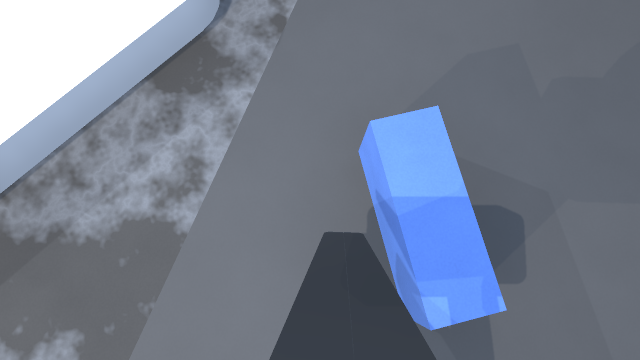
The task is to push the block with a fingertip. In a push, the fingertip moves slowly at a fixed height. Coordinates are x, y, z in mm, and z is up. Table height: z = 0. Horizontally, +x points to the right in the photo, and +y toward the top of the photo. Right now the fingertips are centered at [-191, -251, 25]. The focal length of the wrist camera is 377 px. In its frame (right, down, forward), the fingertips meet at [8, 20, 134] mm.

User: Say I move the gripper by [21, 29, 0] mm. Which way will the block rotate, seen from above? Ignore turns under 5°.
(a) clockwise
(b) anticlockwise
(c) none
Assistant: a

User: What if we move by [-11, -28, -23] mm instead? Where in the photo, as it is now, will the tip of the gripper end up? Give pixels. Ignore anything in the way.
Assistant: [313, 310]

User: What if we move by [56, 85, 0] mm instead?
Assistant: [476, 26]

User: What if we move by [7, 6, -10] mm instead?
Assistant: [358, 222]

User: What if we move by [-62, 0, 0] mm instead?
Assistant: [166, 236]

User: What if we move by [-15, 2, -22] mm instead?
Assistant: [303, 235]
